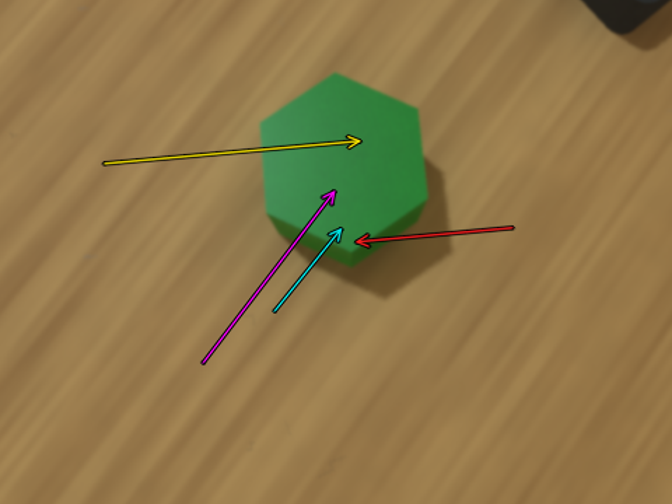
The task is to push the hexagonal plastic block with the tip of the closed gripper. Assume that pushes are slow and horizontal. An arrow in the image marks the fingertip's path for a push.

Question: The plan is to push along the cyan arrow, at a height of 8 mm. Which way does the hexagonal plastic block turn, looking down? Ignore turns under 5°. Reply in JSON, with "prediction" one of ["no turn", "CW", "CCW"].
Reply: {"prediction": "CCW"}
